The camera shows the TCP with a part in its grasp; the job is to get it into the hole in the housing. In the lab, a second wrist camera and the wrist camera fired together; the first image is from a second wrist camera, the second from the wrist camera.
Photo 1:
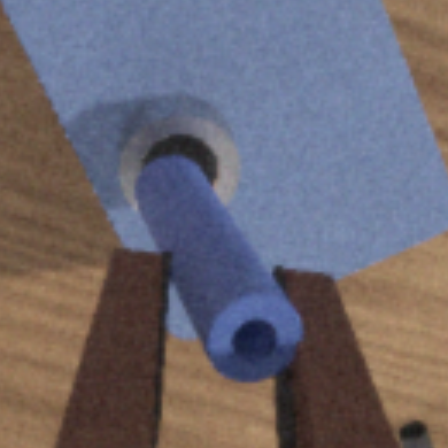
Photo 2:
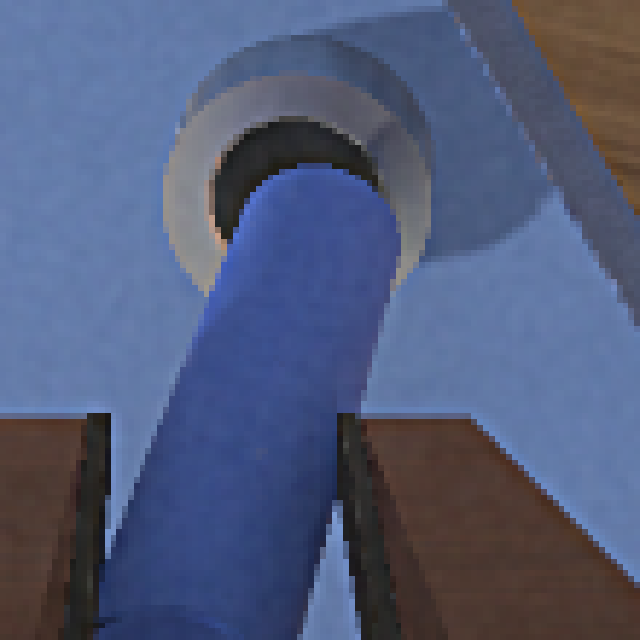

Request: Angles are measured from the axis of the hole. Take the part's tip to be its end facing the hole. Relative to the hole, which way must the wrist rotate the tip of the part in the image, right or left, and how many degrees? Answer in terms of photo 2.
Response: Left, 4 degrees
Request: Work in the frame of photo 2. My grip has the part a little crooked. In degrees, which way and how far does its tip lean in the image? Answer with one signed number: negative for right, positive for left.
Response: -4°
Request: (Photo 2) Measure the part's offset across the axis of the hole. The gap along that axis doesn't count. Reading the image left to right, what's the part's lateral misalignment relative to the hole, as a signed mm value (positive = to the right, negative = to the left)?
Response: +2.1 mm
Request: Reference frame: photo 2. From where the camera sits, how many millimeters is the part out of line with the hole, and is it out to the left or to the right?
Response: 2.1 mm, to the right
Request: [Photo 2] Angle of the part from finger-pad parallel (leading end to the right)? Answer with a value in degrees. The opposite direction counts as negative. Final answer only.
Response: 11
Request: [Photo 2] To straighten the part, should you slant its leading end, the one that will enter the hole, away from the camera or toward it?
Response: away
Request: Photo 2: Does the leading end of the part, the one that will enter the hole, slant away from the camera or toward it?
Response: toward
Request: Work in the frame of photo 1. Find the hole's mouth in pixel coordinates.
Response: (180, 171)
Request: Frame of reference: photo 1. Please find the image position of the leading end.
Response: (170, 190)
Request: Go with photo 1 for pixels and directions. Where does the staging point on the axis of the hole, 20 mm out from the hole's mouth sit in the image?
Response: (190, 224)
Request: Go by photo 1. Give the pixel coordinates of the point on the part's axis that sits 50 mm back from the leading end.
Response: (244, 322)
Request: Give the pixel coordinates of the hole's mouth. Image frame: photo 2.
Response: (296, 202)
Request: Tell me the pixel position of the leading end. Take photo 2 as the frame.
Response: (319, 240)
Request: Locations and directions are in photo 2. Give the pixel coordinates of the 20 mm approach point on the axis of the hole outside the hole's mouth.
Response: (279, 302)
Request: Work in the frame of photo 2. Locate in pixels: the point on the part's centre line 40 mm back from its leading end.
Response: (220, 544)
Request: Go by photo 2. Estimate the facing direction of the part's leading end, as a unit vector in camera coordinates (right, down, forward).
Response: [0.18, -0.36, 0.92]
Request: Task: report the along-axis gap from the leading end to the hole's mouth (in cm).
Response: 0.81 cm
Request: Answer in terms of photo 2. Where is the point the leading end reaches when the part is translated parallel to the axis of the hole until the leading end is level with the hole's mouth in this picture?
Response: (324, 202)
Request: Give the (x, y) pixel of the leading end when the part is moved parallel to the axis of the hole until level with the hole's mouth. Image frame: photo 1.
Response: (167, 170)
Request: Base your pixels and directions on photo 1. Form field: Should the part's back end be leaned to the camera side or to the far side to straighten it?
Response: The back end should be leaned 4° to the far side.
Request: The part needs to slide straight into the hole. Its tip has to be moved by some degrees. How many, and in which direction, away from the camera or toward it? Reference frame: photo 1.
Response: 4 degrees, toward the camera.
